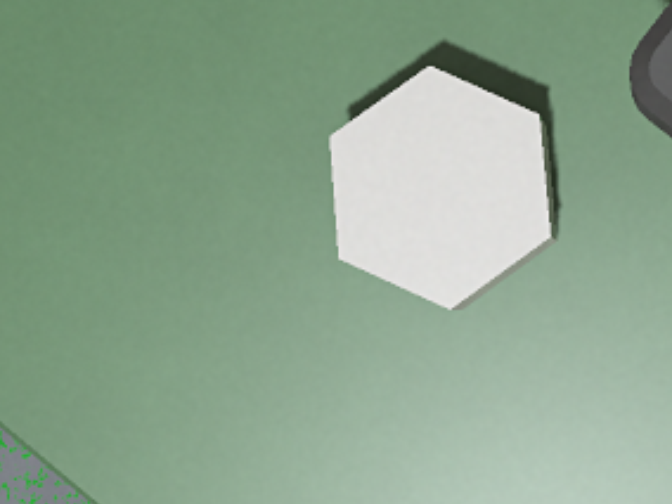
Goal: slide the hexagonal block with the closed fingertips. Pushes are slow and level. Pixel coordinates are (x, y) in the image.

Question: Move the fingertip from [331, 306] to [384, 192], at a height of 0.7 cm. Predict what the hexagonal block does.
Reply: It slides, and turns clockwise by about 25° (seen from above).
